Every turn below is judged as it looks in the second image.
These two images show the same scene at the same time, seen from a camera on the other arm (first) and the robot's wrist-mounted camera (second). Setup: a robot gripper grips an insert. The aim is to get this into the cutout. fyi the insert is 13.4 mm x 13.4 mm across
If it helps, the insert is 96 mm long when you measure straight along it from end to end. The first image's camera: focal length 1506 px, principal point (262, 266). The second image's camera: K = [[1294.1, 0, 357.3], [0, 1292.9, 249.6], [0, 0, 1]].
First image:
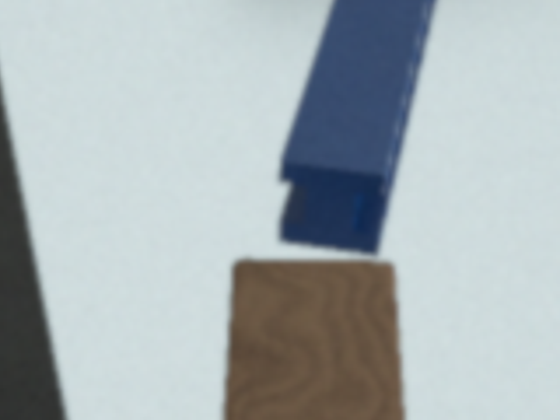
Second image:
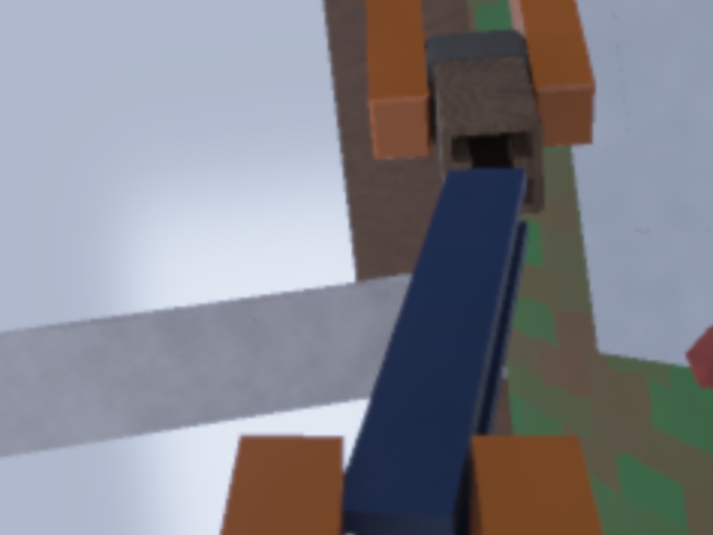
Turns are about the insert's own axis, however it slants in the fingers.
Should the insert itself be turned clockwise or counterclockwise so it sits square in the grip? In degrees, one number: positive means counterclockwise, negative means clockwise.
-5.1

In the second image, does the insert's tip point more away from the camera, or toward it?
Away
